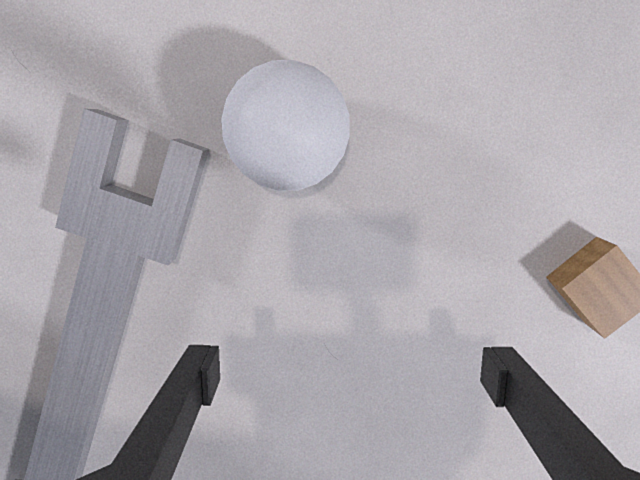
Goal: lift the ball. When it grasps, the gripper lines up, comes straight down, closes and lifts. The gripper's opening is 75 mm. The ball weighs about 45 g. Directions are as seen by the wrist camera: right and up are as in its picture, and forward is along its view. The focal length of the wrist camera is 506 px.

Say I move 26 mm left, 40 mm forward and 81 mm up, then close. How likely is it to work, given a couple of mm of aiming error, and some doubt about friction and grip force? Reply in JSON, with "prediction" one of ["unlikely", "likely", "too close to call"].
{"prediction": "unlikely"}
